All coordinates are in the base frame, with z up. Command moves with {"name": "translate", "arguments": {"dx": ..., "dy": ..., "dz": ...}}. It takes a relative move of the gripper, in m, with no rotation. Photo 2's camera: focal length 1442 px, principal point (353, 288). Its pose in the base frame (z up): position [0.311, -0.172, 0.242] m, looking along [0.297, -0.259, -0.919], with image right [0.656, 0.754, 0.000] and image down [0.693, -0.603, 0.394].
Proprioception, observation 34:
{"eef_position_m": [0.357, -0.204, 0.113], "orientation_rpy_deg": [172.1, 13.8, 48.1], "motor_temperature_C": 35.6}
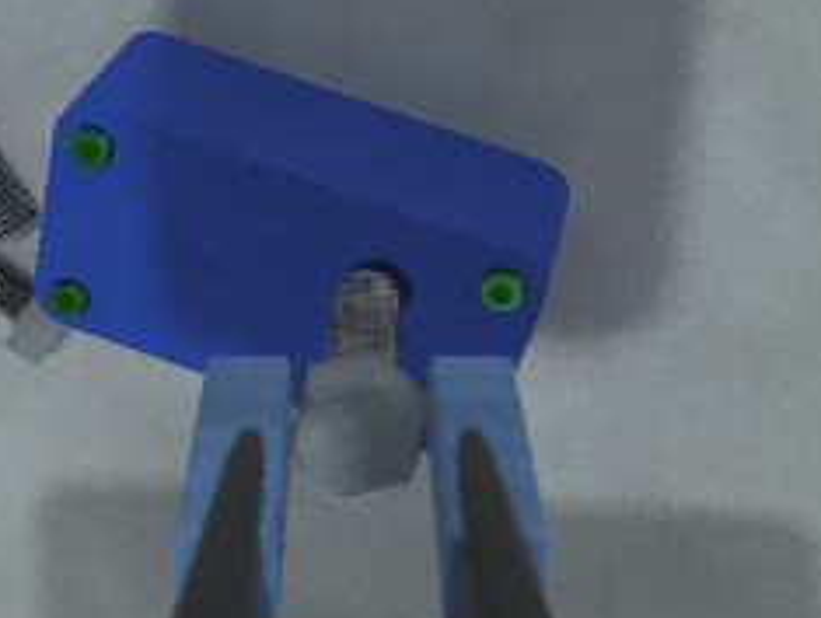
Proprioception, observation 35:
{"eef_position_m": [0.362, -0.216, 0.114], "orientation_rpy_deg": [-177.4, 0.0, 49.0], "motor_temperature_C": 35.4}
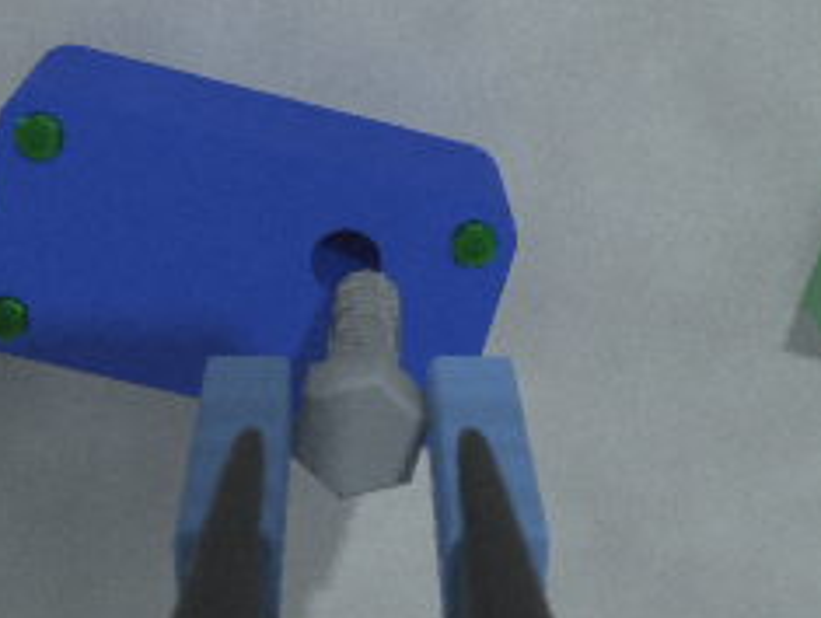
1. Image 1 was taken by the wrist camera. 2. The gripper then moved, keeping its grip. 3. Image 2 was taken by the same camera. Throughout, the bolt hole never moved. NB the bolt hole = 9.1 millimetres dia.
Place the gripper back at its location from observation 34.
{"name": "translate", "arguments": {"dx": -0.005, "dy": 0.012, "dz": -0.001}}

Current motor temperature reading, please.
35.4 C

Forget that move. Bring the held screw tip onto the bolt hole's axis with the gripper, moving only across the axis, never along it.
{"name": "translate", "arguments": {"dx": -0.002, "dy": -0.001, "dz": 0.000}}
